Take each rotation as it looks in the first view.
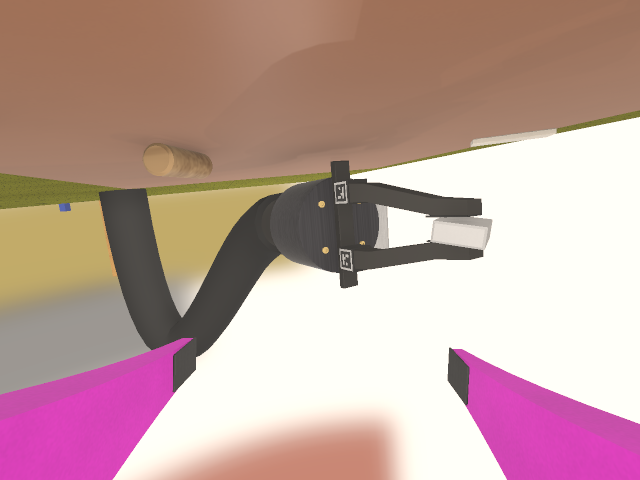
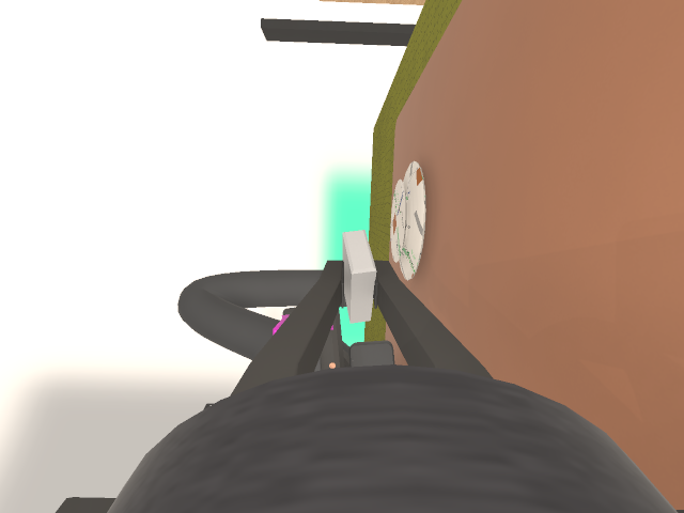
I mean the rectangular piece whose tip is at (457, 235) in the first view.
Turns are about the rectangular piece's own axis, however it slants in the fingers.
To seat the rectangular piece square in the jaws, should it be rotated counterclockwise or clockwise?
Counterclockwise
